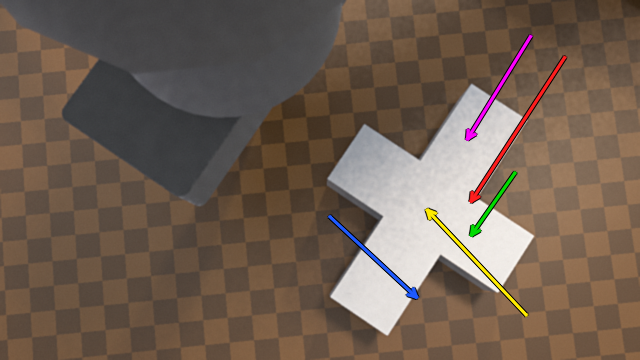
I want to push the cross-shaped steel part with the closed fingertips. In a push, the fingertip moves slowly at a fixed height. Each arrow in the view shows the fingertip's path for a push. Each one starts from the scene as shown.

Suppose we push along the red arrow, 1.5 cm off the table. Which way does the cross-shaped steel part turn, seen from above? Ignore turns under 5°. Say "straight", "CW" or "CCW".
CW

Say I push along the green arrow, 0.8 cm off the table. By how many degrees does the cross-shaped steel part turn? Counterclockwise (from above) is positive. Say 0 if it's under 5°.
-18

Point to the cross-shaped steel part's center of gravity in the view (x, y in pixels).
[425, 209]
